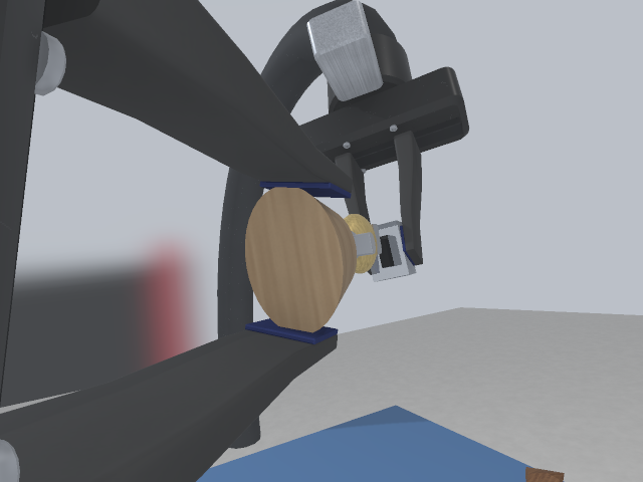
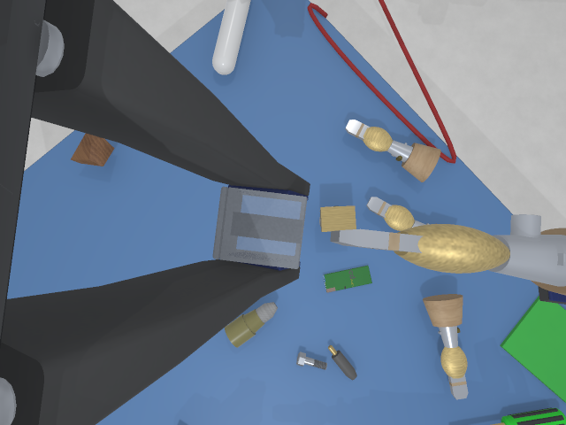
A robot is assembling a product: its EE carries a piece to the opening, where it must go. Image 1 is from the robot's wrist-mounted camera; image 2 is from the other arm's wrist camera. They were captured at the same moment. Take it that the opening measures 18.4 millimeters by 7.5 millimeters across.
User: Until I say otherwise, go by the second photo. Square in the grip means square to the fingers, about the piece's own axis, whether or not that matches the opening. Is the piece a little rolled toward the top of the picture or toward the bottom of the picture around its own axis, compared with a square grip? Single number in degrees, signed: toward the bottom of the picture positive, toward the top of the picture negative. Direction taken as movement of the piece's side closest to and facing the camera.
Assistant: 13.7

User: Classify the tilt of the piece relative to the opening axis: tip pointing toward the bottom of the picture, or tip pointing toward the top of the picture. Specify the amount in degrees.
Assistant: Down, 0.8 degrees

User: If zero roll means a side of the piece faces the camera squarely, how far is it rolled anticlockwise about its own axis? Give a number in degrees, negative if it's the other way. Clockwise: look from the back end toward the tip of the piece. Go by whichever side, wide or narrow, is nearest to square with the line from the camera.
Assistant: -2.3

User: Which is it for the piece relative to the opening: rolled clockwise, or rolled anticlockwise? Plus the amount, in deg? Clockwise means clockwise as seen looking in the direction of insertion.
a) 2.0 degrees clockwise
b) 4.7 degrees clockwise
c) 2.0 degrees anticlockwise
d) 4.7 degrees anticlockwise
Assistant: b

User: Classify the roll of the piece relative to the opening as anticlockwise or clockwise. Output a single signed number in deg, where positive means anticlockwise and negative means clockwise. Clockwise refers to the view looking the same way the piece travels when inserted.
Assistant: -4.7

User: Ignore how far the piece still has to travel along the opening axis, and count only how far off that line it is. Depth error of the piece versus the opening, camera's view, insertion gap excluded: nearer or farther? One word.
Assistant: nearer

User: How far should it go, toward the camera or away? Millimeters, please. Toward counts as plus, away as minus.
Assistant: -7.5 mm

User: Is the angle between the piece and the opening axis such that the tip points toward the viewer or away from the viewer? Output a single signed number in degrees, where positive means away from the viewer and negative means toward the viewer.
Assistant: -5.6

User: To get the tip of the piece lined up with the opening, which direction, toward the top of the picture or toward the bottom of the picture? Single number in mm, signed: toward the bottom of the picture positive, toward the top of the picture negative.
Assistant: -0.4

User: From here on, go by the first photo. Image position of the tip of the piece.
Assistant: [376, 238]

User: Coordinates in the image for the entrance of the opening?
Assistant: [384, 251]

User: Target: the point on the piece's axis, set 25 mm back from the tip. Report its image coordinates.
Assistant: [365, 241]

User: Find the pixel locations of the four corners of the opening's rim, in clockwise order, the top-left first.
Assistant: [375, 237], [387, 234], [394, 265], [382, 268]

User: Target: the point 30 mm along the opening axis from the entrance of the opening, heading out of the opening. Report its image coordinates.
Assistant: [370, 251]

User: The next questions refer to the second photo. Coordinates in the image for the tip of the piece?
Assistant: [334, 236]

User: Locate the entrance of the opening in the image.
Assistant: [300, 230]

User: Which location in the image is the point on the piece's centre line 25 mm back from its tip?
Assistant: [409, 244]

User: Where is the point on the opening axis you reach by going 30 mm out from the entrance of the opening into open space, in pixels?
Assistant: [387, 241]

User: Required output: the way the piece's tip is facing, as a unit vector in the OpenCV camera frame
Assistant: [-0.99, -0.11, -0.10]

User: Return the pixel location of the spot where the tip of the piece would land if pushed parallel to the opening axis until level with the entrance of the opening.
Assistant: [301, 232]

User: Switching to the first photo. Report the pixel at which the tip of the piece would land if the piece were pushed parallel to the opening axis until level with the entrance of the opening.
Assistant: [381, 239]

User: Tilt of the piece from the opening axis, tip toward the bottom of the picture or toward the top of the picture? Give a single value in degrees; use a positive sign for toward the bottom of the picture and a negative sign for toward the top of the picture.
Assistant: -5.4

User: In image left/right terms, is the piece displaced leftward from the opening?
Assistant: Yes

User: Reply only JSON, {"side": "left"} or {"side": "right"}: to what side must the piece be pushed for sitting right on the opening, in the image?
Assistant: {"side": "right"}
